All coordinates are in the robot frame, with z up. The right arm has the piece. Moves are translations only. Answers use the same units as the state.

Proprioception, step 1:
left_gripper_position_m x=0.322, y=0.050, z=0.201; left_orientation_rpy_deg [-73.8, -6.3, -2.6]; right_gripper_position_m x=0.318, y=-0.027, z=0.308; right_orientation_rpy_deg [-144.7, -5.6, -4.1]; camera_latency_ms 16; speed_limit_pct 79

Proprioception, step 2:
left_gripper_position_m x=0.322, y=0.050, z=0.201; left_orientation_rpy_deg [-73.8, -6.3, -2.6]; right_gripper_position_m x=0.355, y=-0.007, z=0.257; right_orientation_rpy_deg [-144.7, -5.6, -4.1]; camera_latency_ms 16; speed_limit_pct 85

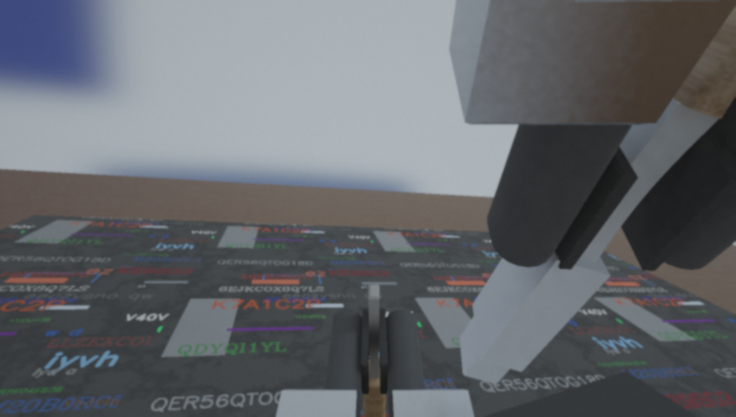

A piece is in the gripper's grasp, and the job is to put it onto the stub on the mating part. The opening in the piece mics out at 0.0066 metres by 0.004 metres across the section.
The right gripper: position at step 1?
x=0.318, y=-0.027, z=0.308
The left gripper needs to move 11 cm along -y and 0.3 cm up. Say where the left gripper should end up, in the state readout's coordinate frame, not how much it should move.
x=0.322, y=-0.060, z=0.204
